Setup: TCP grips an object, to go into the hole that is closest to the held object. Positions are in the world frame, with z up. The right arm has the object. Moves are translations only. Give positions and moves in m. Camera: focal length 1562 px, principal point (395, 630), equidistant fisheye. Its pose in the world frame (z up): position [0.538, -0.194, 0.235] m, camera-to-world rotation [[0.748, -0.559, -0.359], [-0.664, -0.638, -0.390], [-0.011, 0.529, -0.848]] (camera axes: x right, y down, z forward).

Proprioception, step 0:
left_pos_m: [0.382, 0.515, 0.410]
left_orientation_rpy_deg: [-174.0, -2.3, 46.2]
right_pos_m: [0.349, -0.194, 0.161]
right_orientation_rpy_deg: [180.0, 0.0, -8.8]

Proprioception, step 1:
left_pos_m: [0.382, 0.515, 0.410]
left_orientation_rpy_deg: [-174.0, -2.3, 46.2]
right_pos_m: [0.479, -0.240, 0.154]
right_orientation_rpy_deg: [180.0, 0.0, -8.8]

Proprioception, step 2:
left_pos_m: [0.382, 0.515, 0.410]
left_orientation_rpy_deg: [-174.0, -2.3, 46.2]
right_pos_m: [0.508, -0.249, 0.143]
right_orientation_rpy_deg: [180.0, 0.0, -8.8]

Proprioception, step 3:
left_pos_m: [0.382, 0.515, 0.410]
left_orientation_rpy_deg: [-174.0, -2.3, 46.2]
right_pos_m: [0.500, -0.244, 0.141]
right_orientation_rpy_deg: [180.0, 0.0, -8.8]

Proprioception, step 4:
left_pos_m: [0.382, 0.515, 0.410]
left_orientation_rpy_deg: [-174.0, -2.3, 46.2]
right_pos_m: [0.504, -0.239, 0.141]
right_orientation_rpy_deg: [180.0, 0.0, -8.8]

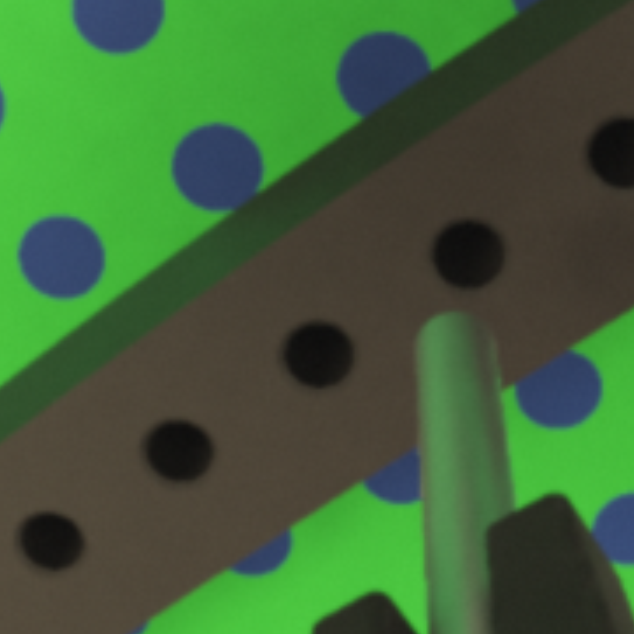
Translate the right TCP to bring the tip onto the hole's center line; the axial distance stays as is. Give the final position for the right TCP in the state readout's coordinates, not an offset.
[0.505, -0.241, 0.141]
